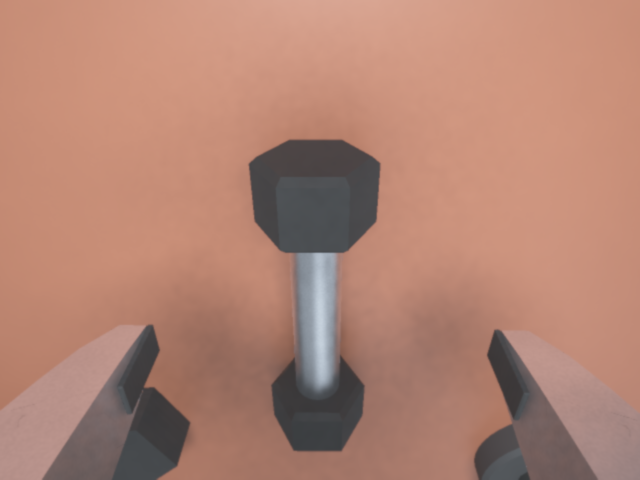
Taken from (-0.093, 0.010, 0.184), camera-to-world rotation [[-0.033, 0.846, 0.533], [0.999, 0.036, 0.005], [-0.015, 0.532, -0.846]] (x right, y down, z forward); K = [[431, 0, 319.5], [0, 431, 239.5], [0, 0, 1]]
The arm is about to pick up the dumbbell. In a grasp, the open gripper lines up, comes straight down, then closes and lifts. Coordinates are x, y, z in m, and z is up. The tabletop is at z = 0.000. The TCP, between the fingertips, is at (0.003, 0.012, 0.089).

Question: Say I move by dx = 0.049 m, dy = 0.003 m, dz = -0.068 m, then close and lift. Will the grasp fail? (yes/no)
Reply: no
